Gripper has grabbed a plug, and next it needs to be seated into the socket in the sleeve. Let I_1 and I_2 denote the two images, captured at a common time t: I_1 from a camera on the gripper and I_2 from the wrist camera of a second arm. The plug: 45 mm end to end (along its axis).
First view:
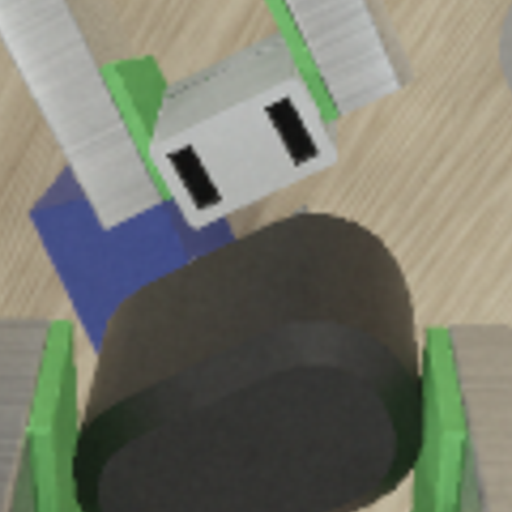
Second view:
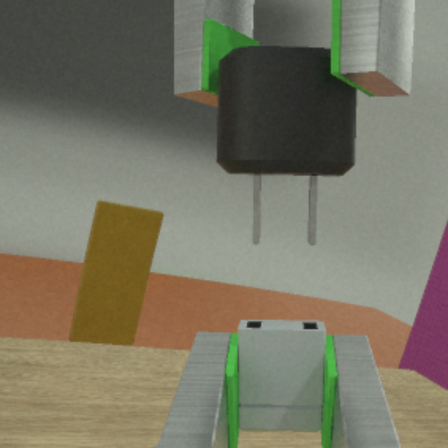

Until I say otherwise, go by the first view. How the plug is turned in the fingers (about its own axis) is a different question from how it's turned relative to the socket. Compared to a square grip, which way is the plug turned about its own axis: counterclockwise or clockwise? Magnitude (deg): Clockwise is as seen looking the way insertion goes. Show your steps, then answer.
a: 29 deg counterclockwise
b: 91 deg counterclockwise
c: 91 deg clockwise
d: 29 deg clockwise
Across its tip, its midline runs from (202, 284) to (319, 227)
Square in the fingers, that would run from (194, 254) to (326, 258)
So it's rolled about 29° counterclockwise
Final answer: a
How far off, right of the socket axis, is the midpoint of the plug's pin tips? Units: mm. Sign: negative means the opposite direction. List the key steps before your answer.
Tip at (260, 256), socket at (243, 154)
Gap along the axis ≈ 18.0 mm
Pushed straight in, it lands at (265, 194)
Its miss has a component of 25.6 px right
Scale that way ≈ 8.61 px/mm
Offset = 25.6 / 8.61 = 3.0 mm
Final answer: 3.0
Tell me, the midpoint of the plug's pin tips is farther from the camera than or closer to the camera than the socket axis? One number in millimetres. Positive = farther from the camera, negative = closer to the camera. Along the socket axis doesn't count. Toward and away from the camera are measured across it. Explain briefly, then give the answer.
The first view: tip at (260, 256), socket at (243, 154)
The second view: tip at (284, 243), socket at (282, 324)
Let g be the gap along the axis, d the offset away from the first view's camera, and s the offset to the right in the first view
s ≈ 3.0 mm
In the first view it looks 10.6 mm out along the axis: 0.35 g + 0.94 d - 0.02 s = 10.6
In the second view it looks 18.8 mm out along the axis: 0.98 g + 0.17 d + 0.11 s = 18.8
Solving: g = 18.0 mm, d = 4.6 mm
Final answer: 4.6
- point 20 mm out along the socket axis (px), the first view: (235, 220)
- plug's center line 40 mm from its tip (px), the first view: (247, 442)
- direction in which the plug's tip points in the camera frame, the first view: [-0.01, -0.52, 0.85]
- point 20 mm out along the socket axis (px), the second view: (283, 236)
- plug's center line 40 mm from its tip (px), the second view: (287, 72)
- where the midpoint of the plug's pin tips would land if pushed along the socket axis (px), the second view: (282, 320)
